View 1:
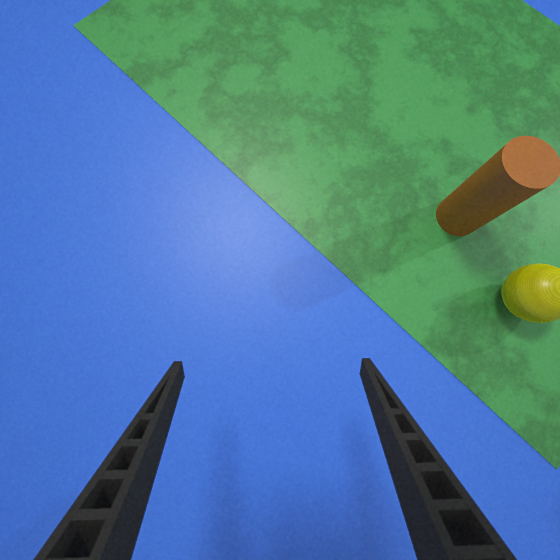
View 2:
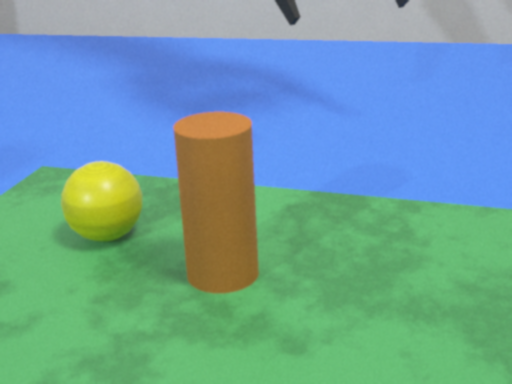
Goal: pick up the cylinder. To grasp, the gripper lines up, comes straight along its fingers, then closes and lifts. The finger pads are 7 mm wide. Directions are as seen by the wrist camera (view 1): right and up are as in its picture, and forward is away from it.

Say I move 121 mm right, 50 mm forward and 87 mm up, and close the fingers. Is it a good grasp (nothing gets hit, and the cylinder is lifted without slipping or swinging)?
Yes

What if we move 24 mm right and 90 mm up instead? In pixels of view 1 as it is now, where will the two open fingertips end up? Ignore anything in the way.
(250, 117) and (426, 117)

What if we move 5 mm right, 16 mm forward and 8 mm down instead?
(208, 376) and (363, 374)

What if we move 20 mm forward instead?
(198, 355) and (348, 353)

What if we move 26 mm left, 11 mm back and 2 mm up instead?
(92, 373) and (290, 369)
